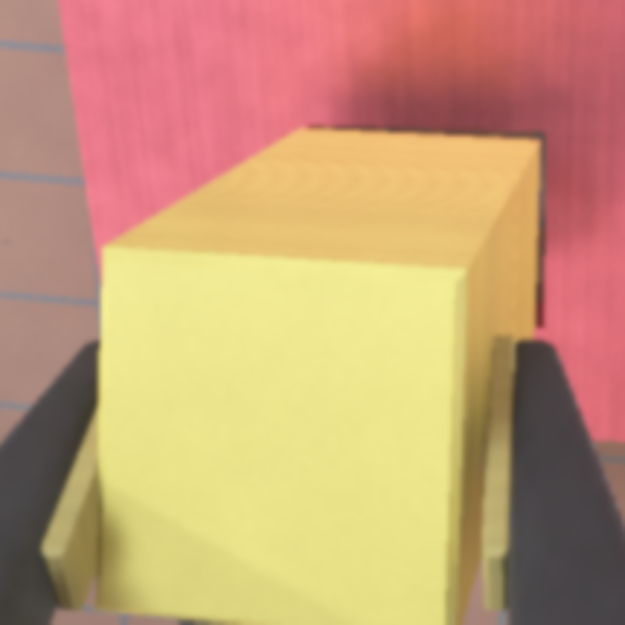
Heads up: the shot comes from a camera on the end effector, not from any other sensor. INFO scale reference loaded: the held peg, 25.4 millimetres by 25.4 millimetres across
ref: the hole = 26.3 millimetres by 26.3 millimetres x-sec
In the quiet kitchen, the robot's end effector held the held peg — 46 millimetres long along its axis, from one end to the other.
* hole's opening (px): (430, 229)
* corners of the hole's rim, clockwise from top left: (307, 125), (546, 131), (545, 328), (322, 320)
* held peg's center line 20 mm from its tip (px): (369, 317)
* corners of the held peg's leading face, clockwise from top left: (308, 134), (533, 146), (526, 375), (302, 359)
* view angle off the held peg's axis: 19.8°
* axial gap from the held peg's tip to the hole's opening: 0.0100 m
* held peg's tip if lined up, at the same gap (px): (417, 285)
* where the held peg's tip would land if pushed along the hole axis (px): (429, 199)
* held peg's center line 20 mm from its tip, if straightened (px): (385, 389)

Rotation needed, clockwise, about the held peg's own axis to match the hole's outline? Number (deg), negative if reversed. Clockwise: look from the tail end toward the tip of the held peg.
0.0

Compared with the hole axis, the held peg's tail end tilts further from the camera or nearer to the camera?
nearer

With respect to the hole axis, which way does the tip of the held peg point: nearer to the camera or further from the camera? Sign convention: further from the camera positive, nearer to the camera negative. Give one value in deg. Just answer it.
18.8

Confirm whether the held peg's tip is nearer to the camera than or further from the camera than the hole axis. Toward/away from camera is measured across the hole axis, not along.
nearer

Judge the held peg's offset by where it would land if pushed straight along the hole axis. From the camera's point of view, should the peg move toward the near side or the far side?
Toward the far side.

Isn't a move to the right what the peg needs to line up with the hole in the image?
Yes

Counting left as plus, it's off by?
0.8 mm

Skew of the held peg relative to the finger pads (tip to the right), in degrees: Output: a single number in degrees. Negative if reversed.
6.0

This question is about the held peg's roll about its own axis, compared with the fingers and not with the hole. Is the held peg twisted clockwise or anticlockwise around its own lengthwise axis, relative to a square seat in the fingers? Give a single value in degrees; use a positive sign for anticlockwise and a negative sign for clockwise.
-1.8

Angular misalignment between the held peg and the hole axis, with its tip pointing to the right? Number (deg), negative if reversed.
7.9
